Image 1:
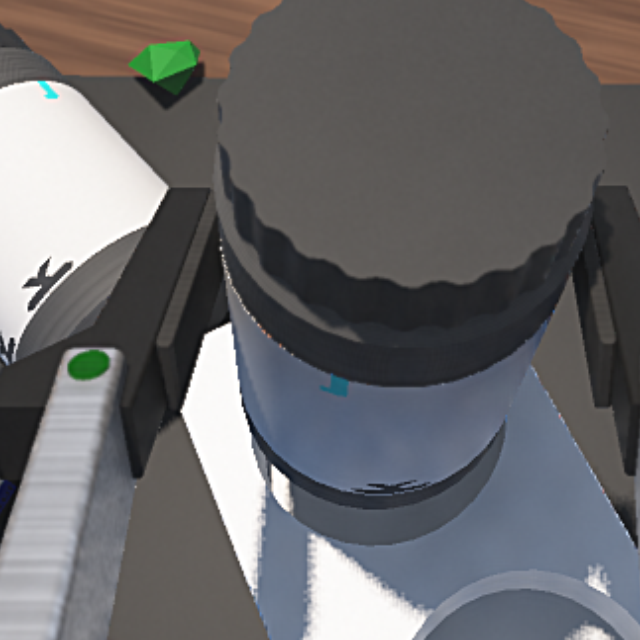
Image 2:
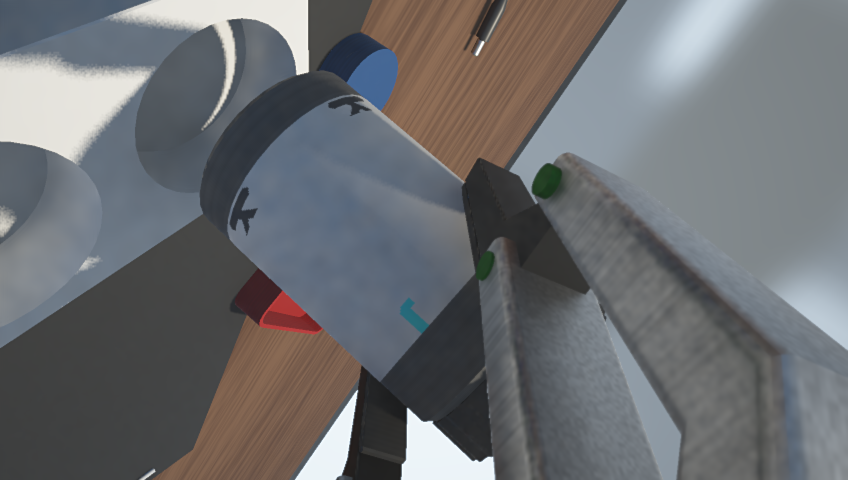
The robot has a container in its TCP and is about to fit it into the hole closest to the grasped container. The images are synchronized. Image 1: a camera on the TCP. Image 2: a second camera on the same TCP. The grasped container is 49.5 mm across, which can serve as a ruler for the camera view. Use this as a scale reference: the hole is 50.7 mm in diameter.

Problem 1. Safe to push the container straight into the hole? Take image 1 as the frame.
No. Tilt the container's tail end 7 deg left, pivoting on its leading end. Move the container 0.0007 m left and 0.0013 m toward the camera. Then guide it straight in.

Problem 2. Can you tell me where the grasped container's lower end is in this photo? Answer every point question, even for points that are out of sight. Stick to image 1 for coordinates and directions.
(376, 374)

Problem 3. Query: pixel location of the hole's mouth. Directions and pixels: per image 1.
(378, 409)

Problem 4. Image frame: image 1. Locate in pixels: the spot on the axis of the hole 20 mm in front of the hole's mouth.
(372, 376)

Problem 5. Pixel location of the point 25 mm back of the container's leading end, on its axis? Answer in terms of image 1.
(384, 319)

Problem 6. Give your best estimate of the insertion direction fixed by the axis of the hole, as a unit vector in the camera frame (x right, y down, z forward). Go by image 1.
[0.00, 0.54, 0.84]

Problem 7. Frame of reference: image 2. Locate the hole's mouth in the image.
(226, 113)

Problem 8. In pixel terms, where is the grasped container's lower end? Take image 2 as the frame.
(275, 148)

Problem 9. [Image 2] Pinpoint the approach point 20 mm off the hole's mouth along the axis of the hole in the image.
(280, 154)

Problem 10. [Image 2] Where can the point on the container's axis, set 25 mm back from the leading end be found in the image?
(344, 210)

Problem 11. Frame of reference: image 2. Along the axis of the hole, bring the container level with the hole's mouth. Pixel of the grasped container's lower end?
(230, 114)

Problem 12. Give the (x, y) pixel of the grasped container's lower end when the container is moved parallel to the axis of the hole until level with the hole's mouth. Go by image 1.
(381, 401)
